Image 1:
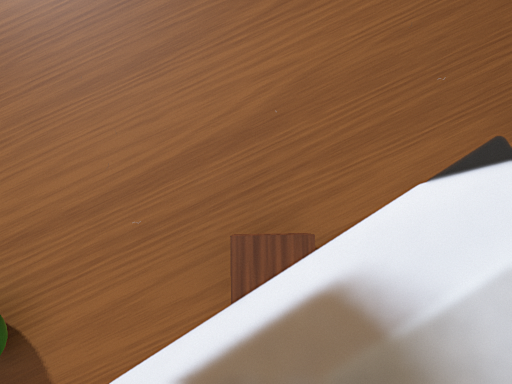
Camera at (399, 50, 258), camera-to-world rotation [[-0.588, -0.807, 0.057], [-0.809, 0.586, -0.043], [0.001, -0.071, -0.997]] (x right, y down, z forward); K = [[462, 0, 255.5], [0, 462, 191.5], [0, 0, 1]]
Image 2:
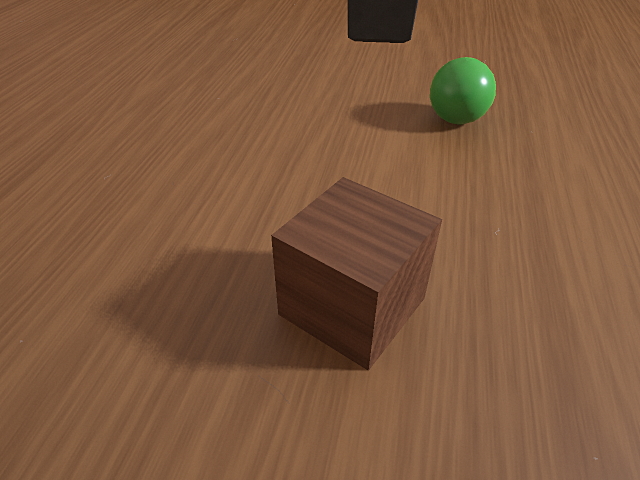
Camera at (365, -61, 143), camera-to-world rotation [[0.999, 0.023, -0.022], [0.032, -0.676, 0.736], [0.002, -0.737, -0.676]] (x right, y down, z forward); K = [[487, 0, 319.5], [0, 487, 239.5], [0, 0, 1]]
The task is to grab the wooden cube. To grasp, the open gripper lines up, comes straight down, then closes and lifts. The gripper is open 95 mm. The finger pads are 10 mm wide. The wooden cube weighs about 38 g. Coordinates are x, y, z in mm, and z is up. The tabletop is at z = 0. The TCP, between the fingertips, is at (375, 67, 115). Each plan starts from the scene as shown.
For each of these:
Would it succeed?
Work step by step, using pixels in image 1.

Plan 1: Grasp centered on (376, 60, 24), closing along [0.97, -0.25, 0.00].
Open fingertips: (232, 186) and (302, 365)
Their height above the table: 24 mm
Way in: clear.
The fingers overlap it by 16 mm from their tips.
Width at the pads: 45 mm
Once gripped, the pads press on it about 20° from head-on.
Weight: about 38 g
Center of mass: (271, 273), 2 mm horizontally from the middle of where it's gripped
The pads can hold that.
Answer: Yes

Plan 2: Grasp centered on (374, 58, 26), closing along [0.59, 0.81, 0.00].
Open fingertips: (177, 274) and (368, 275)
Their height above the table: 26 mm
Way in: clear.
The fingers overlap it by 14 mm from their tips.
Width at the pads: 39 mm
Once gripped, the pads press on it head-on.
Weight: about 38 g
Center of mass: (271, 273), 1 mm horizontally from the middle of where it's gripped
The pads can hold that.
Answer: Yes

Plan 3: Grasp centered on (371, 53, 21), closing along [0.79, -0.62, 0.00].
Open fingertips: (280, 369) and (286, 180)
Their height above the table: 21 mm
Way in: clear.
The fingers overlap it by 19 mm from their tips.
Width at the pads: 40 mm
Once gripped, the pads press on it head-on.
Weight: about 38 g
Center of mass: (271, 273), 6 mm horizontally from the middle of where it's gripped
The pads can hold that.
Answer: Yes

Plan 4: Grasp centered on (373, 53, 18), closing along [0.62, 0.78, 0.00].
Open fingertips: (188, 265) and (373, 273)
Their height above the table: 18 mm
Way in: clear.
The fingers overlap it by 22 mm from their tips.
Width at the pads: 39 mm
Once gripped, the pads press on it head-on.
Weight: about 38 g
Center of mass: (271, 273), 2 mm horizontally from the middle of where it's gripped
The pads can hold that.
Answer: Yes

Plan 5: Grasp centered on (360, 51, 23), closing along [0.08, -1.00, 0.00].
Open fingertips: (228, 352) and (371, 227)
Their height above the table: 23 mm
Way in: clear.
The fingers overlap it by 17 mm from their tips.
They meet a corner or a slope.
That's too steep for friction to hold.
Answer: No
